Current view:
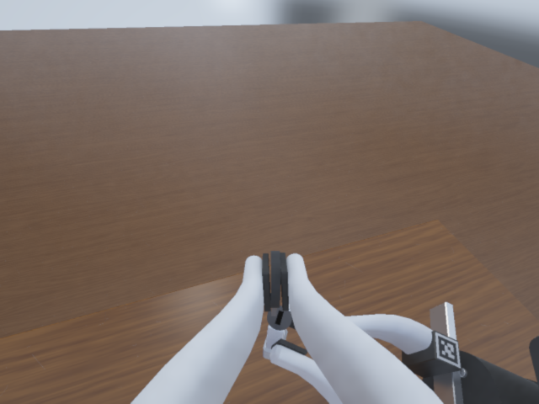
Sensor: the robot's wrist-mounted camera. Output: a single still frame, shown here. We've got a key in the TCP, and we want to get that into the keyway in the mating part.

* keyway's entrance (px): [279, 317]
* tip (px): [273, 310]
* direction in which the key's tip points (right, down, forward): [0.00, 0.59, 0.81]
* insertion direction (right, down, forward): [-0.04, 0.68, 0.74]
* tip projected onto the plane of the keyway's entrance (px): [273, 314]

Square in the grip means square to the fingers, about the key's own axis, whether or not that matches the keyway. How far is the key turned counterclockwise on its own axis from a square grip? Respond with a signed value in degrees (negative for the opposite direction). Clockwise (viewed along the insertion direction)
-2.5

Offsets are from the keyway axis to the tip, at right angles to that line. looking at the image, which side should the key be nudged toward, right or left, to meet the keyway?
right

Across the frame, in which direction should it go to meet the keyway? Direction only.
right

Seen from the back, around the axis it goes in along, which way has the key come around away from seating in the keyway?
Counterclockwise

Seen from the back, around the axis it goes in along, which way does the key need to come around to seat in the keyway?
Clockwise

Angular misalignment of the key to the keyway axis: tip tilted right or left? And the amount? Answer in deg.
1.3° right

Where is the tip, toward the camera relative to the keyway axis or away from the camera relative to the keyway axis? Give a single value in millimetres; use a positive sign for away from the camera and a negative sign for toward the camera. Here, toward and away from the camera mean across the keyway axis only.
0.9

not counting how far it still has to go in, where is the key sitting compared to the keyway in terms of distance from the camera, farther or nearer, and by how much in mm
farther, 0.9 mm

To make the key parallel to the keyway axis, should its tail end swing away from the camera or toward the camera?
away

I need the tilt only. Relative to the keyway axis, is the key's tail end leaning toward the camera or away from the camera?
toward
